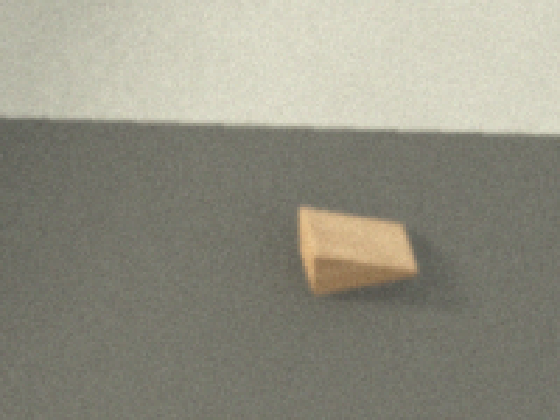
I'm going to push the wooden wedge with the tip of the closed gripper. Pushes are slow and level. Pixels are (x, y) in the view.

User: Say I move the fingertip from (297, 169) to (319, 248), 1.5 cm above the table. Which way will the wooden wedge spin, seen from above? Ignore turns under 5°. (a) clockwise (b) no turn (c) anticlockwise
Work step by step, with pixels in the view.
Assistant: In the view, it goes mostly down.
The center of mass is at (345, 251). Projected to the push's height, it's at (345, 241).
The push's line passes left of the center of mass.
Pushing down, left of the center of mass, turns it counterclockwise.
Answer: c
